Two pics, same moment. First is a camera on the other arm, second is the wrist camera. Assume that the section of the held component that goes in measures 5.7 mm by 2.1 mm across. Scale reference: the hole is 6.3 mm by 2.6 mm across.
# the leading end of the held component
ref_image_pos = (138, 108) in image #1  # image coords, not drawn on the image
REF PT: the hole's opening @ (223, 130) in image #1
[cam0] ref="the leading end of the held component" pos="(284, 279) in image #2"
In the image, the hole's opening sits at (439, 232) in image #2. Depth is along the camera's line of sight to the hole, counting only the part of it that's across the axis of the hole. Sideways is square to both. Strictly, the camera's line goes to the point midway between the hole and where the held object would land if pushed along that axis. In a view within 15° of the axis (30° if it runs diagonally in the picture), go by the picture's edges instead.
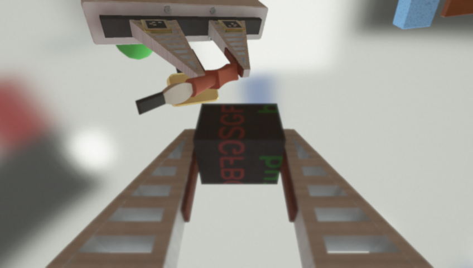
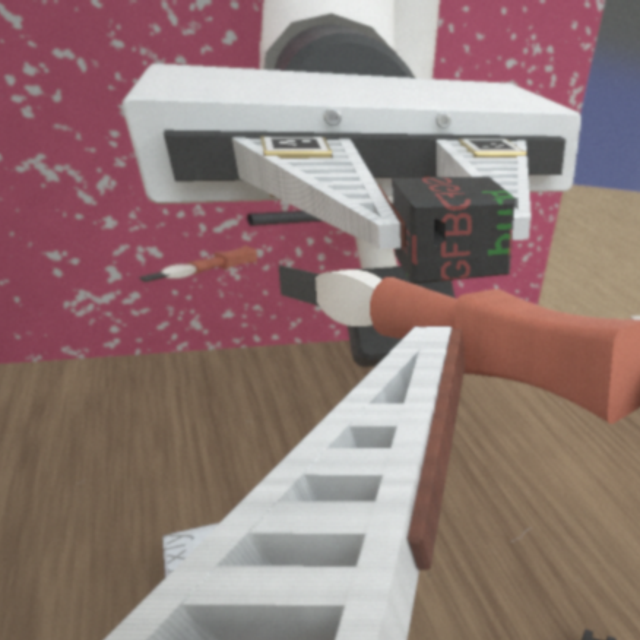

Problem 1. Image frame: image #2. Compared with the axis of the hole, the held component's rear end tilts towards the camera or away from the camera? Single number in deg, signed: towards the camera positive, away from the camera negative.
3
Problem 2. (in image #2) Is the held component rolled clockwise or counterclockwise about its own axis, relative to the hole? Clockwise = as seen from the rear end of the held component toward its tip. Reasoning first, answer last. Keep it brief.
Across its tip, its midline runs from (283, 264) to (285, 294)
Matched to the hole, that would run from (281, 264) to (287, 294)
So it's rolled about 8° clockwise
Answer: clockwise
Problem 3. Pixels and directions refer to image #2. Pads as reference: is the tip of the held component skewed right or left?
left
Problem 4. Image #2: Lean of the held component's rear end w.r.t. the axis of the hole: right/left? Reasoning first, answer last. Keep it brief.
Tip at (284, 279)
50 mm back along its center line: (480, 331)
If it were straight, that would be at (316, 457)
The difference has a component of 201.1 px right
At about 8.21 px/mm, that's 201.1 / 8.21 = 24.5 mm
Its rear end leans asin(24.5 / 50) = 29° that way, so its tip points left
Answer: right
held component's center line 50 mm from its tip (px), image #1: (212, 79)
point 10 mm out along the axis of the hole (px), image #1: (224, 114)
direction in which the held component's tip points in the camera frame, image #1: [-0.45, 0.41, -0.80]
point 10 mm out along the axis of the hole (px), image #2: (453, 250)
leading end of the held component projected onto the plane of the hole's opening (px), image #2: (281, 261)
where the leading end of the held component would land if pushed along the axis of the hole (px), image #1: (130, 121)
